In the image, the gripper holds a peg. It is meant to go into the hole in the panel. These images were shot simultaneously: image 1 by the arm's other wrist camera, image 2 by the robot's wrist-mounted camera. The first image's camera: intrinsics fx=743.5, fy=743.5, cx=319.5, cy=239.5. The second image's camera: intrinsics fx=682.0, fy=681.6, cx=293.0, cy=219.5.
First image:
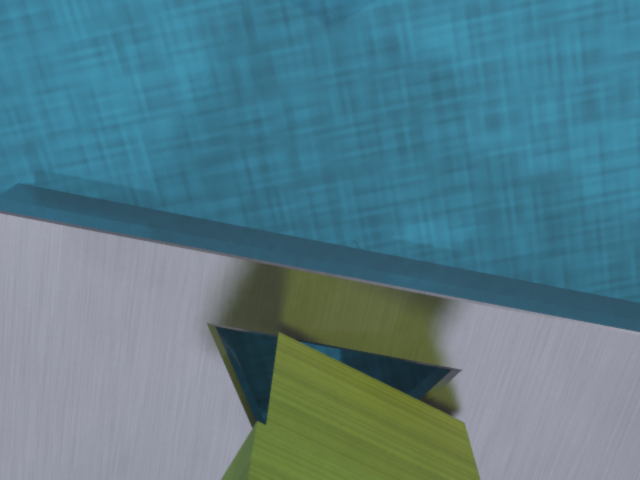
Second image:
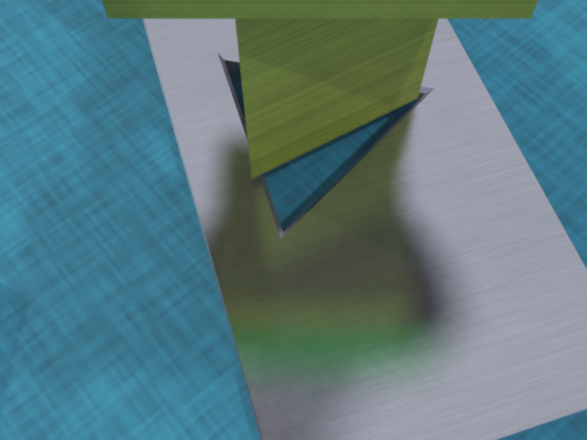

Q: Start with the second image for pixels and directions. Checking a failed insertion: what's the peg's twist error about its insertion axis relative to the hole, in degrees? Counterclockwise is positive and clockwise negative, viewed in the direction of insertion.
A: -17°
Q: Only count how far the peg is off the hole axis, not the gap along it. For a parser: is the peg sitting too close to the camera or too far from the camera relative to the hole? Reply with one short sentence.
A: It is too far from the camera.
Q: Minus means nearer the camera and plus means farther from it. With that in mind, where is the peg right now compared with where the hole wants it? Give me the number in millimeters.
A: +5.1 mm
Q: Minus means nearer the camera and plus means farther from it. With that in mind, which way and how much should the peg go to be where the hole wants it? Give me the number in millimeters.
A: -5.1 mm
